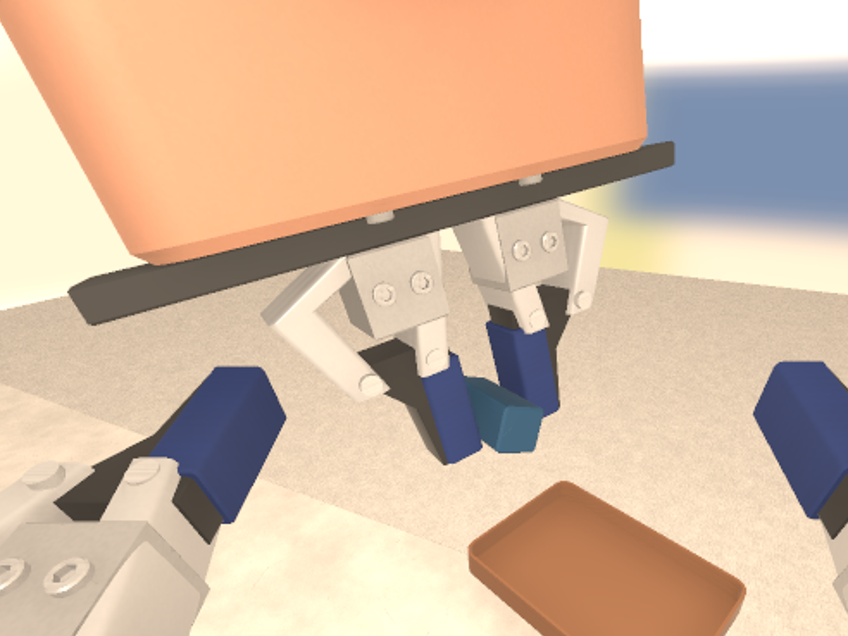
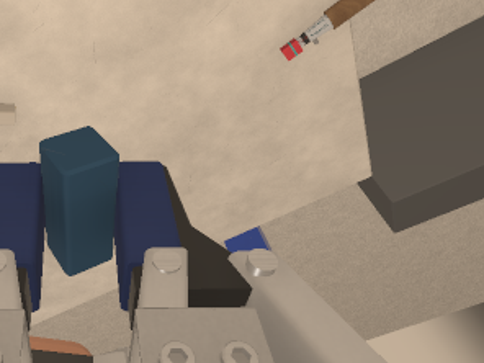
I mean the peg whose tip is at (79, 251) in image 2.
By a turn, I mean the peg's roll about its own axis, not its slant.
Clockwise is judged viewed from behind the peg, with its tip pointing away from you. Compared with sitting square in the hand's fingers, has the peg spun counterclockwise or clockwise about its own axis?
Counterclockwise
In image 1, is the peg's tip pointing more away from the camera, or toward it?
Toward
